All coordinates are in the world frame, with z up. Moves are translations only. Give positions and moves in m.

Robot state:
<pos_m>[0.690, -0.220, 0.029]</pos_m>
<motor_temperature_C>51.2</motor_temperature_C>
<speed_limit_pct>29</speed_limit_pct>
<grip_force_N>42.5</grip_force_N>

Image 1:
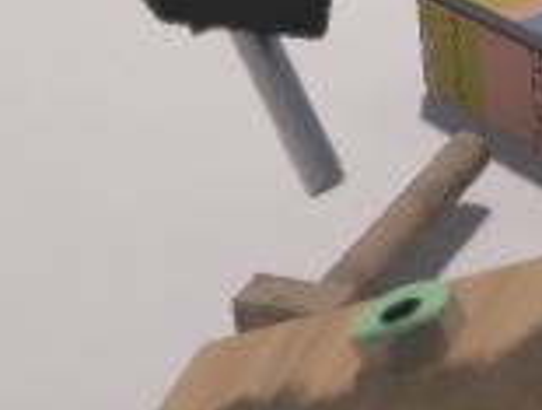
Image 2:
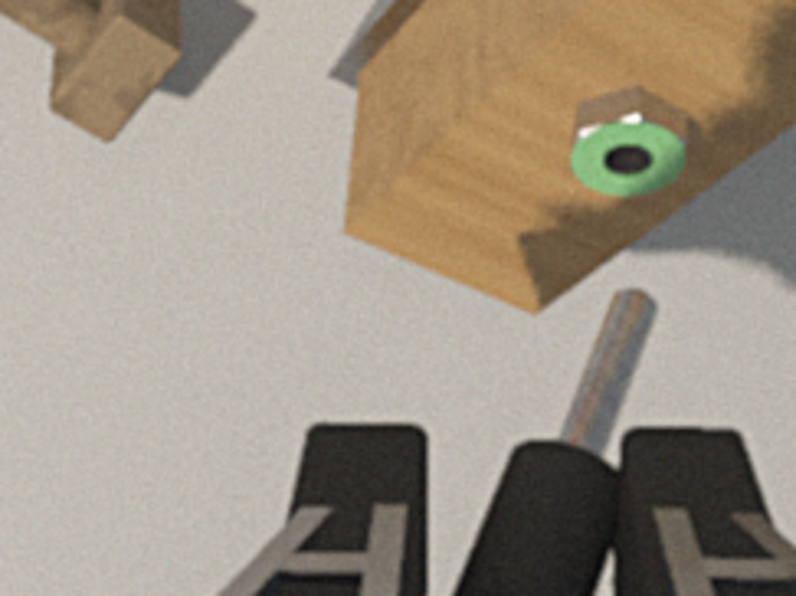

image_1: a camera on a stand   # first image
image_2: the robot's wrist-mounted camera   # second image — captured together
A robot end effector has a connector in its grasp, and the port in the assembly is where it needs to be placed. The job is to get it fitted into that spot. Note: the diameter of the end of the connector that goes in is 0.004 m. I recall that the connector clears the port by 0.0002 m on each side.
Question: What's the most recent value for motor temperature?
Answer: 51.2 C

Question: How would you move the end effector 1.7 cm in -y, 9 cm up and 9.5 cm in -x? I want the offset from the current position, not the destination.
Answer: [-0.095, -0.017, 0.090]
